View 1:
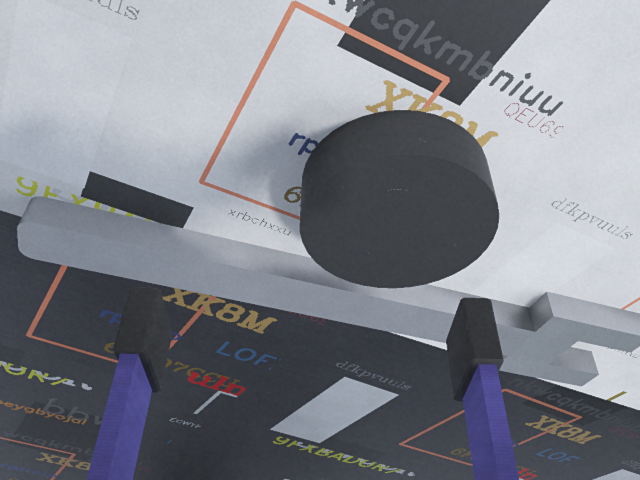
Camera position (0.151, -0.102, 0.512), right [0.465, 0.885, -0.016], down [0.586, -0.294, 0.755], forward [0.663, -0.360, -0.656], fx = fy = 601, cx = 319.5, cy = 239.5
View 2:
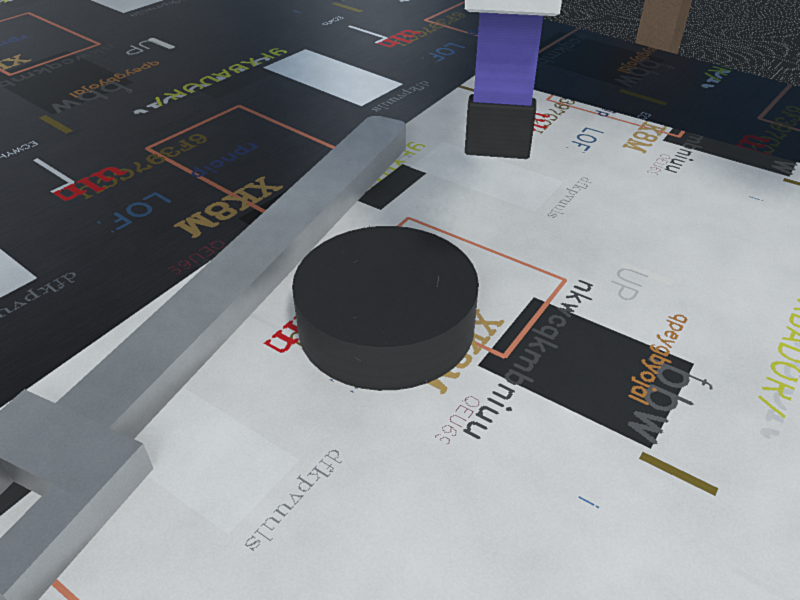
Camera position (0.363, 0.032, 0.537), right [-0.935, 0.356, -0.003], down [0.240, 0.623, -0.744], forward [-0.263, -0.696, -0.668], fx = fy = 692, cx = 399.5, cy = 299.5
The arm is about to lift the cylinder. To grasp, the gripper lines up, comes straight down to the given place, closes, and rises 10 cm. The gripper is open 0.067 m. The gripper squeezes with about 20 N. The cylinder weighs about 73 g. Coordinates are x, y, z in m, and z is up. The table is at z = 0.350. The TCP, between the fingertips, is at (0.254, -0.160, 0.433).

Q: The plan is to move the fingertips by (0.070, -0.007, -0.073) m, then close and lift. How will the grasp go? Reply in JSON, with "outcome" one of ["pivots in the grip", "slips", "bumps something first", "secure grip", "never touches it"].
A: {"outcome": "slips"}
